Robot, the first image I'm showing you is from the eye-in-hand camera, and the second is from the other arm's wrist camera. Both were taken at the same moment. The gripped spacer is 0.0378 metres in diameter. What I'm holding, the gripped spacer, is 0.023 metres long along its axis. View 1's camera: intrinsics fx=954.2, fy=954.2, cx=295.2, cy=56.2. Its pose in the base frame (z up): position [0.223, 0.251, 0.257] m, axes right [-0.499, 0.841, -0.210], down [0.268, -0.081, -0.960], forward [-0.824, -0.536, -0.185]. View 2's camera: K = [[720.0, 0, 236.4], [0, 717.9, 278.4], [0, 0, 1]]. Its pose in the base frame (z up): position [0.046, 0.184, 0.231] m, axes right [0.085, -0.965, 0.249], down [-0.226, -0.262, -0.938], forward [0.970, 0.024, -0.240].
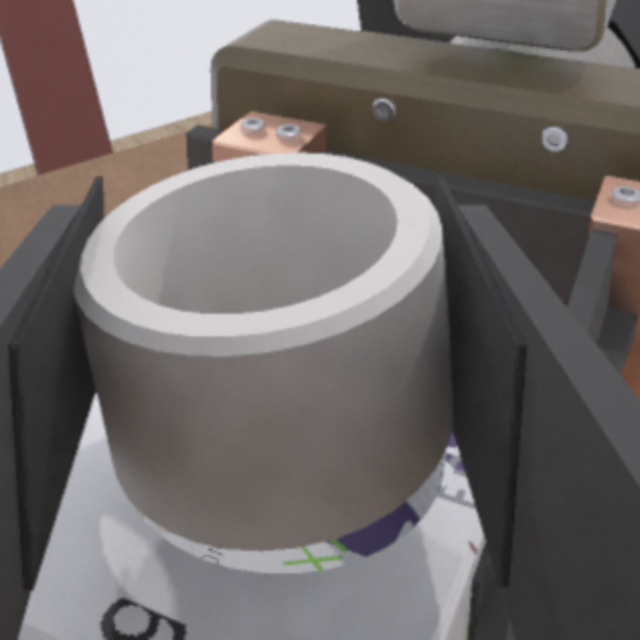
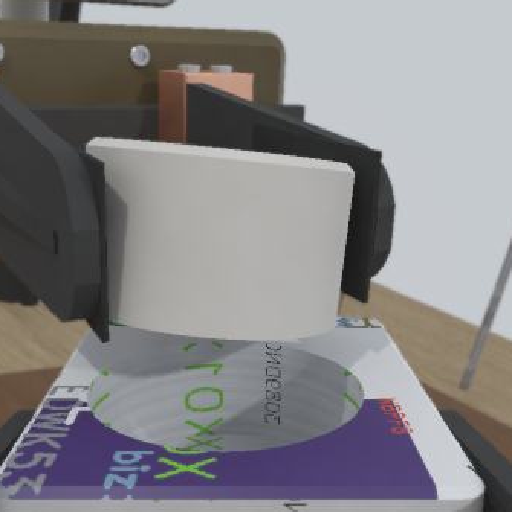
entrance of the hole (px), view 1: (282, 442)
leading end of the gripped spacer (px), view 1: (282, 409)
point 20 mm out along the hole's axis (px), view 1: (284, 296)
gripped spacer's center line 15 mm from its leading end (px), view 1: (264, 293)
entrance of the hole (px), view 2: (225, 386)
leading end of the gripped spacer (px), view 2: (206, 307)
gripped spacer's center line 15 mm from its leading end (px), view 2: (216, 205)
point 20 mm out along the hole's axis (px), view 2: (225, 248)
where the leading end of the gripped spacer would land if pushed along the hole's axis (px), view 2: (207, 370)
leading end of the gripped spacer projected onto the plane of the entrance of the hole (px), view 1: (281, 483)
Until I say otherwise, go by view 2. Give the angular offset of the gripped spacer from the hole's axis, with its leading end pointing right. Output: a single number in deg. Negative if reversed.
-6
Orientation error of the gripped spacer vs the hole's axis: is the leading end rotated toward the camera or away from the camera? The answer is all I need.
toward
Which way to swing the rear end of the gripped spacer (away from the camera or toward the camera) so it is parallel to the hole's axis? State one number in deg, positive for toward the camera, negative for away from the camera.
5
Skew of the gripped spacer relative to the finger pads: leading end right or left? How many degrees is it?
8 deg left
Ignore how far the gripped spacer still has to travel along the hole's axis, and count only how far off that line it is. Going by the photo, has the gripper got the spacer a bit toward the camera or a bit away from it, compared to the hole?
A bit away from the camera, 6 mm.
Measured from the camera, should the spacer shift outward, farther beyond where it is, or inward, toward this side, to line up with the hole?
Inward
